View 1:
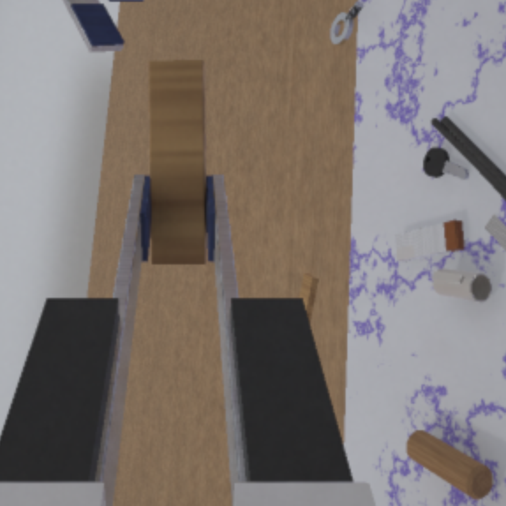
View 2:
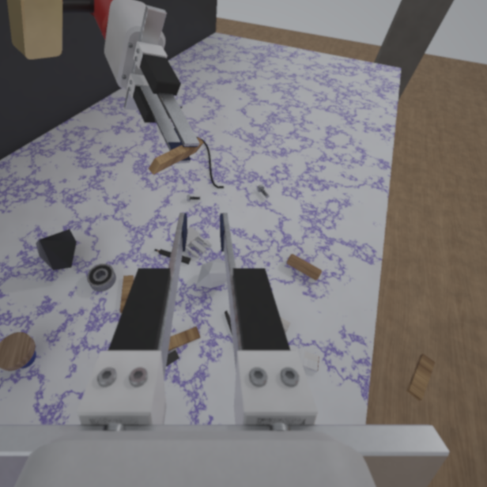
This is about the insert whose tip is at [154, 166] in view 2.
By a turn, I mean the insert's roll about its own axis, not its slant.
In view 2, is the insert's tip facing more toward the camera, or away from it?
Toward
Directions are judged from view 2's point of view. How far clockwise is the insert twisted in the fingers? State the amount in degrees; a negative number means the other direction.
8
